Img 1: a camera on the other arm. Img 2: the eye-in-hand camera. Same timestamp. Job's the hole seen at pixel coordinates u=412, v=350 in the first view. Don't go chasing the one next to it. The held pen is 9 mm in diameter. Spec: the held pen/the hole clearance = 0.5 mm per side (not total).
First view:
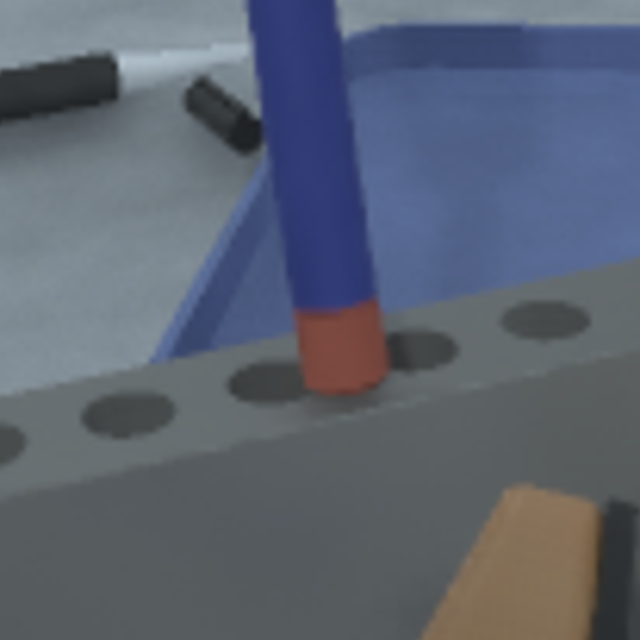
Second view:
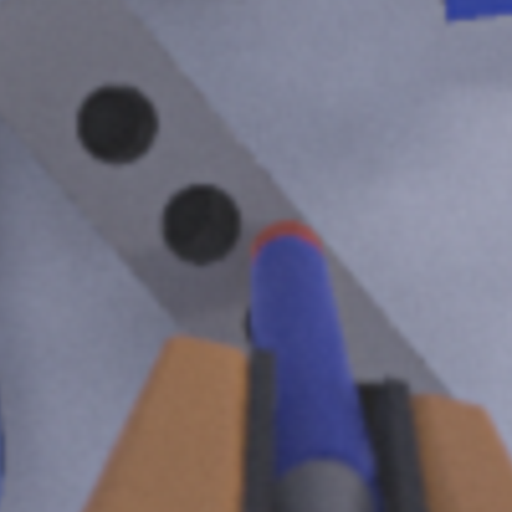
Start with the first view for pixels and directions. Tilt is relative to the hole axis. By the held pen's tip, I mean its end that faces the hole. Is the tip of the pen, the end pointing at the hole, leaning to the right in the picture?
Yes
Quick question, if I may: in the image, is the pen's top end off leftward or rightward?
It is off 6° leftward.
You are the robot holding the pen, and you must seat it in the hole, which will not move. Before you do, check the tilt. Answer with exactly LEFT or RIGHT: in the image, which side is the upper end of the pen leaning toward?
LEFT
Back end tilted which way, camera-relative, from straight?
Away from the camera.
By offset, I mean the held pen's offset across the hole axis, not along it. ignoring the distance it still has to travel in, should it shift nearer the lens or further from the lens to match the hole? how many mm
further from the lens, 9 mm
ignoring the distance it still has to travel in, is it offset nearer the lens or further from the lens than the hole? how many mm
nearer the lens, 9 mm
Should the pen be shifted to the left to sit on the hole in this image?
No
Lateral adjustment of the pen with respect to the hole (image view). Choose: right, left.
Right
